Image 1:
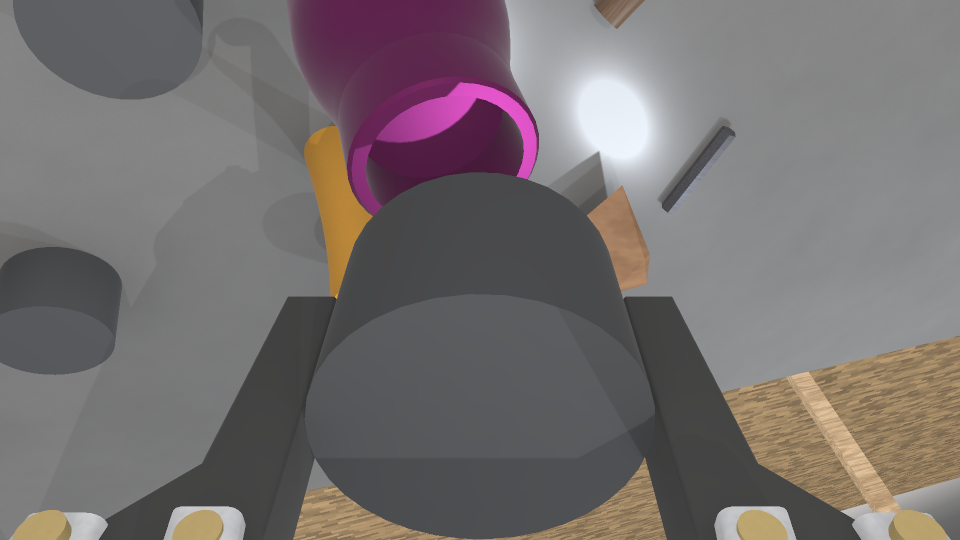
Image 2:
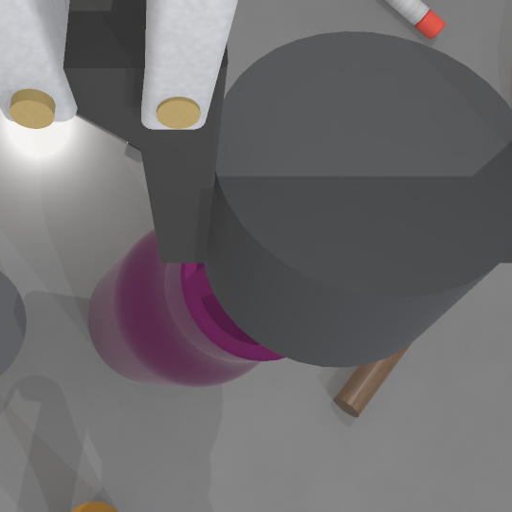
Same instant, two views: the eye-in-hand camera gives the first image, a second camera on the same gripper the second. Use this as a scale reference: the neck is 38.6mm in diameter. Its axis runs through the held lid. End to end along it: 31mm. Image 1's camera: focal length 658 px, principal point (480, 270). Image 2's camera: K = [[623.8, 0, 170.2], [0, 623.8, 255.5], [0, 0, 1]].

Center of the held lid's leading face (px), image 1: (479, 292)
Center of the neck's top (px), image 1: (446, 165)
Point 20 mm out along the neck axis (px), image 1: (471, 236)
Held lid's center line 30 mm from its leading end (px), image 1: (479, 430)
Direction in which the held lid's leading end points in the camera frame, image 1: [0.00, -0.56, 0.83]
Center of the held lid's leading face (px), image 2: (323, 250)
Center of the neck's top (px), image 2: (261, 276)
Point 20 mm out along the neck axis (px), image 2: (300, 262)
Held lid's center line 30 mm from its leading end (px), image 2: (371, 152)
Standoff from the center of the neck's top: 33 mm
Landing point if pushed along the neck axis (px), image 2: (255, 276)
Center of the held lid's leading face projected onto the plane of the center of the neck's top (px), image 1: (438, 166)
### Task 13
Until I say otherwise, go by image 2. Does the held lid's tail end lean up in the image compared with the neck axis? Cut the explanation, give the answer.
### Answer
Yes
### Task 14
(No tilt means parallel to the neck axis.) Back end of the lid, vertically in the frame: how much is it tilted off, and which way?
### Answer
20°, up
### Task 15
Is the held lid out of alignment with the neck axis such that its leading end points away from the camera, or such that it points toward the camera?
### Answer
Away
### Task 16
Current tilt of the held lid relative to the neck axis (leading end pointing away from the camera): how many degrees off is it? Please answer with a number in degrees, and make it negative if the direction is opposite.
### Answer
8
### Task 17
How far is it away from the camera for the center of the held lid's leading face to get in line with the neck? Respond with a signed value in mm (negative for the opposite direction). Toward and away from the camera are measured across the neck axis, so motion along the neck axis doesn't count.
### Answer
2
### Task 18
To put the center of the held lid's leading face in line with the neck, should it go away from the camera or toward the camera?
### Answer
Away
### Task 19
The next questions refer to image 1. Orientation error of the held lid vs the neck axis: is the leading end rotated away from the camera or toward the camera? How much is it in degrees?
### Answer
Away, 19 deg
